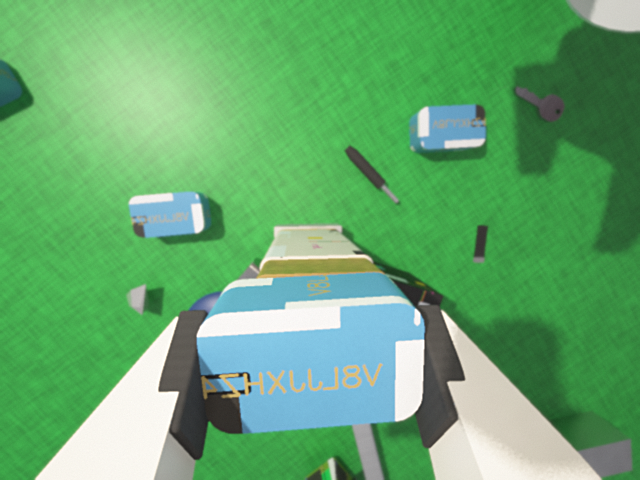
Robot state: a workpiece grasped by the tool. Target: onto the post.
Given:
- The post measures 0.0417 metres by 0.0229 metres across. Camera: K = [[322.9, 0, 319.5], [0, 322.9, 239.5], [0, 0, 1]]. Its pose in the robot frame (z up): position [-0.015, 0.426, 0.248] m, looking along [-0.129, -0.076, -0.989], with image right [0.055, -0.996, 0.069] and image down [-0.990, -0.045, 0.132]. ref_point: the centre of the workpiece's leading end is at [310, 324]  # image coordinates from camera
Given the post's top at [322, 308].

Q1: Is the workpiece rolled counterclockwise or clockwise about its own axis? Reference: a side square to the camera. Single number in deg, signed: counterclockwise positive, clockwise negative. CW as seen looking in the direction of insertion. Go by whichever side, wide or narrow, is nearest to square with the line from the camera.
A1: -2
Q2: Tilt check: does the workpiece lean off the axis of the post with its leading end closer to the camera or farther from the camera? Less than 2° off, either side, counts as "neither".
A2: Closer
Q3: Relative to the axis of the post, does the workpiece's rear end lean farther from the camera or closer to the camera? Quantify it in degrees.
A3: Farther, 4°
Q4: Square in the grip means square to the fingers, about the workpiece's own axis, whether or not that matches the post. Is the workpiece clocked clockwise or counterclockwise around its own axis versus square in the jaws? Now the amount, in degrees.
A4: Counterclockwise, 2°
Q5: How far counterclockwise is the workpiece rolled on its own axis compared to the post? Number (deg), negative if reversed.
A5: +2
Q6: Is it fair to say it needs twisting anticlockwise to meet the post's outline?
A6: No
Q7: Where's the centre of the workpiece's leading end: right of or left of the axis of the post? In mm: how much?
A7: Left, 4.0 mm
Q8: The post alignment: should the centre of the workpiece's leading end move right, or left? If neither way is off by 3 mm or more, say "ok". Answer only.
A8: Right
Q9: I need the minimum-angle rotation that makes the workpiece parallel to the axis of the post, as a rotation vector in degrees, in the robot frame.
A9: [0, 4, 0]
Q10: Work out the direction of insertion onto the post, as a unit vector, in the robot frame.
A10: [0.00, 0.00, -1.00]
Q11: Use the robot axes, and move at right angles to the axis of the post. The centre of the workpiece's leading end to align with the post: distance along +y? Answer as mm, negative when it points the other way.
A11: -4.0
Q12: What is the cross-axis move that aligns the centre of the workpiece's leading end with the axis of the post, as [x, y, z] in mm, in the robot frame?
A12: [0.4, -4.0, 0.0]
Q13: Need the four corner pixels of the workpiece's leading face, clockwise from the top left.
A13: [219, 280], [395, 270], [394, 364], [229, 376]
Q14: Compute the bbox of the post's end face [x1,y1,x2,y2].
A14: [253, 271, 388, 346]
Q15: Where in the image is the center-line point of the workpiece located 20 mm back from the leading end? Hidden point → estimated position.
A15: [314, 367]
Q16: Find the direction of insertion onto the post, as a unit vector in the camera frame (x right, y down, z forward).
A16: [-0.07, -0.13, 0.99]
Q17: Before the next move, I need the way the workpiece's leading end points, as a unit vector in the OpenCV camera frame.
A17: [-0.06, -0.20, 0.98]
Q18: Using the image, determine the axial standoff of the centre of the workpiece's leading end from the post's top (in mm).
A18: 11.8 mm
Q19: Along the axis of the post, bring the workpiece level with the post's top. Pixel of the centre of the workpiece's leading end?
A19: [309, 309]
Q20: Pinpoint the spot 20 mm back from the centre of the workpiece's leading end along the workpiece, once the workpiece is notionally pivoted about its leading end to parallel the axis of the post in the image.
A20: [314, 360]
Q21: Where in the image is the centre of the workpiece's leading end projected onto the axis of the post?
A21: [325, 323]
